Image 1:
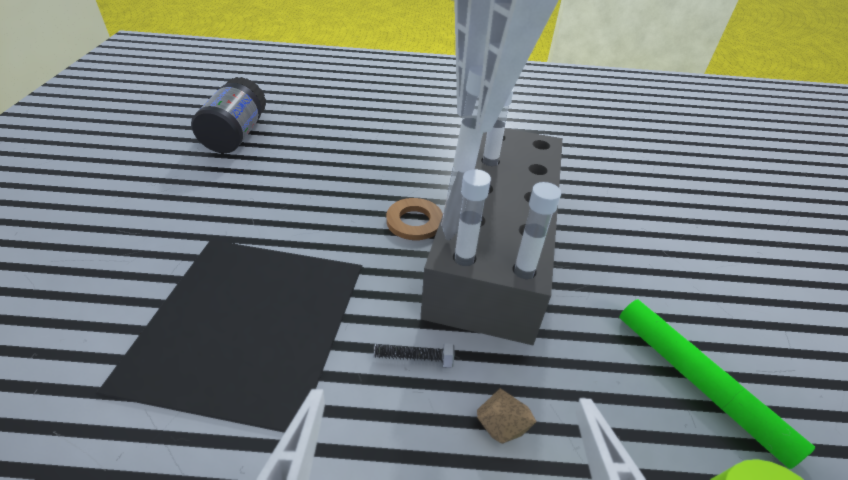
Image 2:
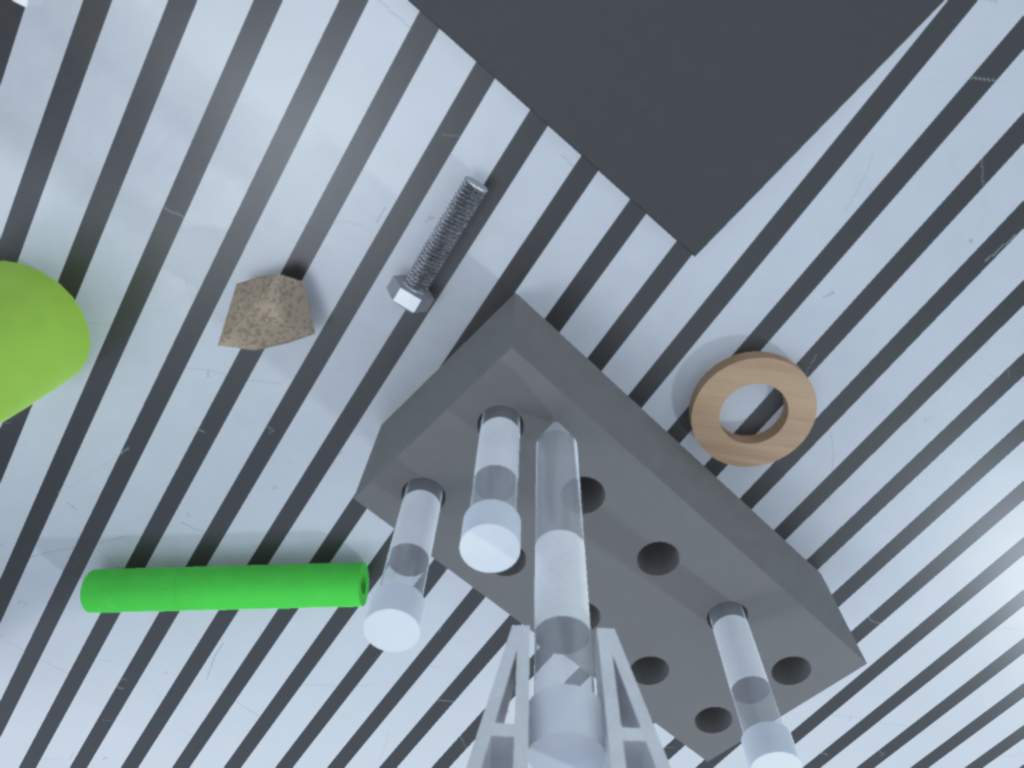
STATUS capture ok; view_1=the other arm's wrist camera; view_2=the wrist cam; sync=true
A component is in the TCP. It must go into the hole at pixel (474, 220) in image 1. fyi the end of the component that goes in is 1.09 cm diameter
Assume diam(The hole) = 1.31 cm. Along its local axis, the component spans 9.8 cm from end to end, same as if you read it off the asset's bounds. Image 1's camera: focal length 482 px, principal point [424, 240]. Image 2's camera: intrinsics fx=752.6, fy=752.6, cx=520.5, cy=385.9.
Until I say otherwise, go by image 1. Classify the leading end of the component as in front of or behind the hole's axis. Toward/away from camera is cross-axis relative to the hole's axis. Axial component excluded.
in front
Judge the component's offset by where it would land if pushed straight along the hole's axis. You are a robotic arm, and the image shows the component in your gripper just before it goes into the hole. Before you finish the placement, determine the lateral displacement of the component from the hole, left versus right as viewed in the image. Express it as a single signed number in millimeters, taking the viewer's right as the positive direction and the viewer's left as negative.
-13.7 mm
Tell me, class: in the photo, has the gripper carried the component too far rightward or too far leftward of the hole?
It has carried it too far leftward.
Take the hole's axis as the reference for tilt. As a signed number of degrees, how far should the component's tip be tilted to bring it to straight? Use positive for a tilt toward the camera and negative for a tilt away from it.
-3°
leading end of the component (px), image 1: [448, 238]
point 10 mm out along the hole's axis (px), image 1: [476, 207]
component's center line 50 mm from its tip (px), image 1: [464, 163]
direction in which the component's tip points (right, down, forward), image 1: [-0.13, 0.75, 0.65]
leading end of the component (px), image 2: [555, 426]
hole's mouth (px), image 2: [582, 495]
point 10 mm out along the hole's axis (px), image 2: [584, 515]
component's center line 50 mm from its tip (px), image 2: [559, 553]
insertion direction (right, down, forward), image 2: [0.02, -0.44, 0.90]
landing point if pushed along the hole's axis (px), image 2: [555, 422]
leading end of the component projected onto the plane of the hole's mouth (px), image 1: [448, 241]
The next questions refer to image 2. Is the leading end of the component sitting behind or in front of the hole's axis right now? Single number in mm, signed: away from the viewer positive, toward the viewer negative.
-24.9
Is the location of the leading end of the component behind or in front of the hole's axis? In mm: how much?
in front, 24.9 mm
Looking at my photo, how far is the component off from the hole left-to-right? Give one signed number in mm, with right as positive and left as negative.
-6.2 mm
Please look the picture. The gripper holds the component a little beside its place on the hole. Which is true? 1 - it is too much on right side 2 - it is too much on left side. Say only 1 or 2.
2
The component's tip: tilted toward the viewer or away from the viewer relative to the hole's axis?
toward
